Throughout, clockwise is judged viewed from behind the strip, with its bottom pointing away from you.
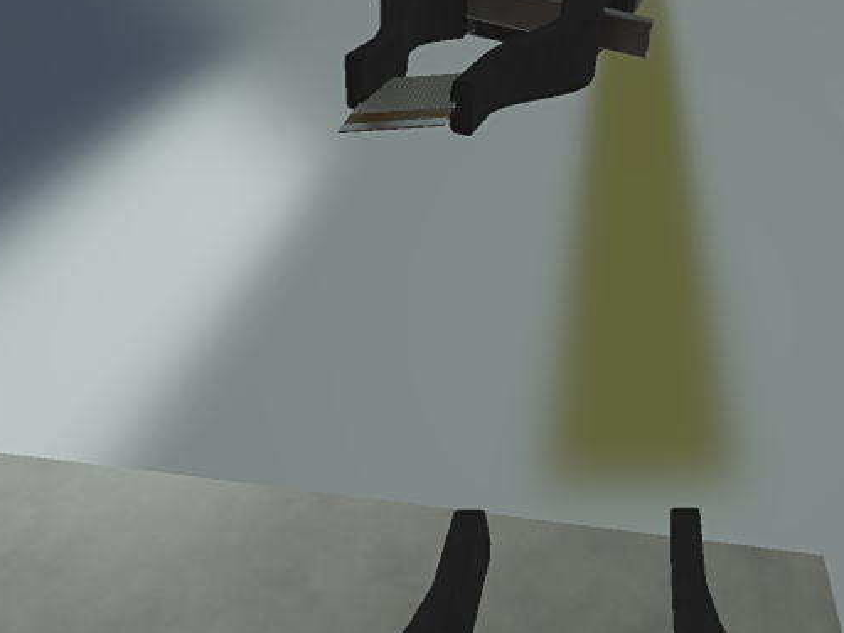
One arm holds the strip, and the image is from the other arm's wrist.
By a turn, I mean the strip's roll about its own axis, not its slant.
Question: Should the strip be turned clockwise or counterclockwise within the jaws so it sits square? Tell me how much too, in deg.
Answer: counterclockwise, 14 deg
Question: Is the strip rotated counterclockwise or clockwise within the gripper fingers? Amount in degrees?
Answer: clockwise, 14 deg
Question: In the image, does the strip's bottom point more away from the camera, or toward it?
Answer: toward
